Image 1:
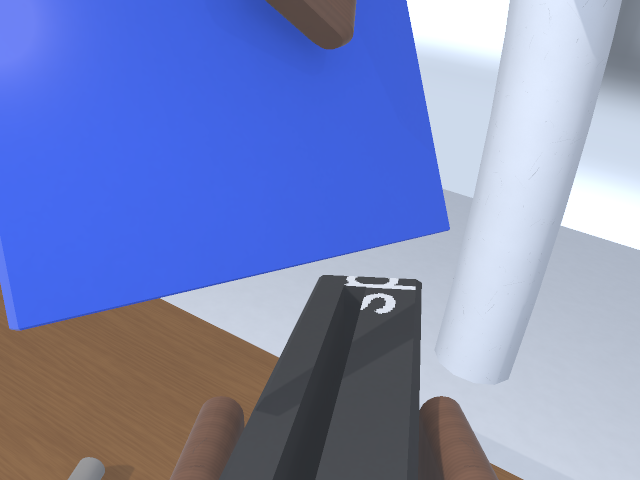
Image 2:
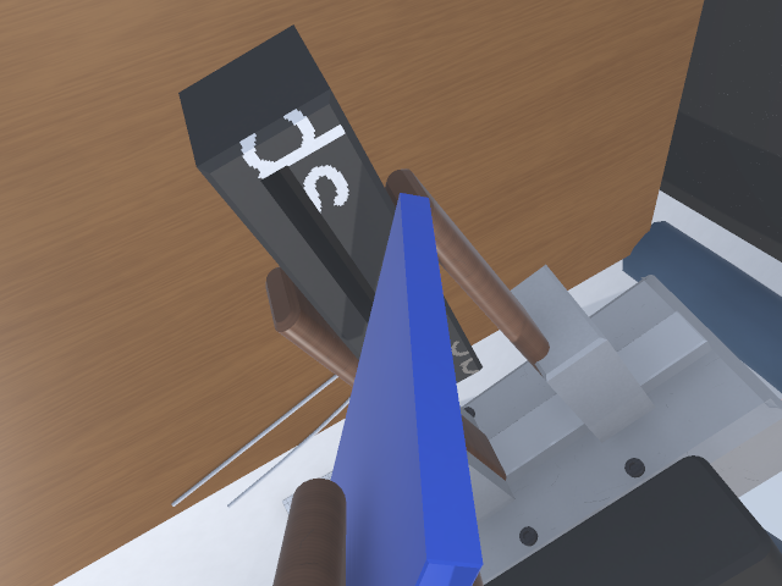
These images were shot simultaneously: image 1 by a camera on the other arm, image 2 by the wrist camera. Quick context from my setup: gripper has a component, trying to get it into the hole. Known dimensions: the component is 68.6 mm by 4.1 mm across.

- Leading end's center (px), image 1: (293, 265)
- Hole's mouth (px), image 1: (324, 382)
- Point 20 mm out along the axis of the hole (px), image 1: (321, 249)
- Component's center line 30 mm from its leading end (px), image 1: (252, 50)
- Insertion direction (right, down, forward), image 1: [0.03, 0.95, 0.31]
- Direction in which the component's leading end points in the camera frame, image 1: [0.19, 0.98, 0.01]
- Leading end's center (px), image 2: (368, 373)
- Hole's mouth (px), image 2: (365, 300)
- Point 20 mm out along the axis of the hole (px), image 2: (402, 382)
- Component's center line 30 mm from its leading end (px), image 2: (367, 533)
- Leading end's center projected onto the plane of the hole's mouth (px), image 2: (340, 305)
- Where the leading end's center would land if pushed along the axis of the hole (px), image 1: (298, 371)
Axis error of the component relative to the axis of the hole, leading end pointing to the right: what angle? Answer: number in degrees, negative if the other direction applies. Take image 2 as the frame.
15
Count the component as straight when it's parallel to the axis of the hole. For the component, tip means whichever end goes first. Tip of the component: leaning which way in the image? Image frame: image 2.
Right
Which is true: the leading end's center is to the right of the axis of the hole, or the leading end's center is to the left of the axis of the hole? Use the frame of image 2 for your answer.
Left
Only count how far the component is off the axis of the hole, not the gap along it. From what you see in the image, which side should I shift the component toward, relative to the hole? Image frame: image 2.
The right
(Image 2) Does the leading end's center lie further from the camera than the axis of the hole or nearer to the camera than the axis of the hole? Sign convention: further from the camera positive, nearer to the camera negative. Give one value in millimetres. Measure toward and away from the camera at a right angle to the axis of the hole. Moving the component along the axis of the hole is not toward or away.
-1
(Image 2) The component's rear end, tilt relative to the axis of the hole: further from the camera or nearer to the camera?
Nearer
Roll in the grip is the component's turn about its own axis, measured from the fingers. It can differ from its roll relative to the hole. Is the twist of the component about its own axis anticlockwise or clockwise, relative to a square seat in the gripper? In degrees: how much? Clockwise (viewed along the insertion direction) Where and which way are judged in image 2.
Clockwise, 10 degrees
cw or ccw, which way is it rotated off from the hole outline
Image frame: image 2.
cw
